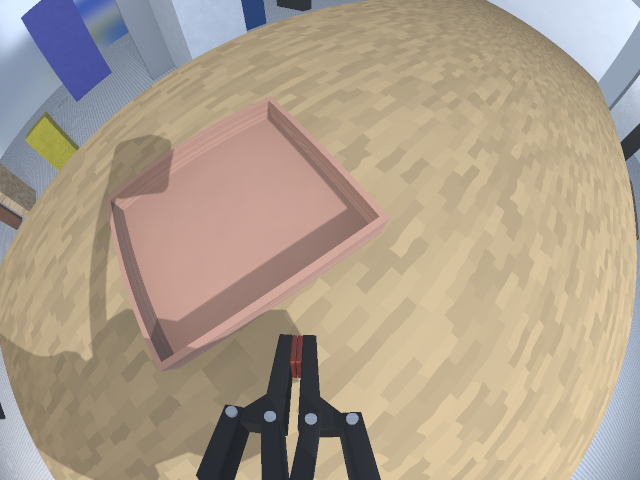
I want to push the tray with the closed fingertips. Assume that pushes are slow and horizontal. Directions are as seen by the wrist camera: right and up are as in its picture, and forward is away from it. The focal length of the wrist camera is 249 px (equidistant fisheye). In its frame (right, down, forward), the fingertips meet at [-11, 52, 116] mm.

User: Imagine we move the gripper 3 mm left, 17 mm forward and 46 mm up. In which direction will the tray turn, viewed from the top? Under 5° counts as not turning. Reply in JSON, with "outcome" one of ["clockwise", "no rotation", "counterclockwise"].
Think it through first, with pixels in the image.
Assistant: The push goes from [298, 344] to [294, 251].
In the image, it goes mostly up.
The center of mass is at [222, 214]. Projected to the push's height, it's at [218, 210].
The push's line passes right of the center of mass.
Pushing up, right of the center of mass, turns it counterclockwise.
Answer: {"outcome": "counterclockwise"}
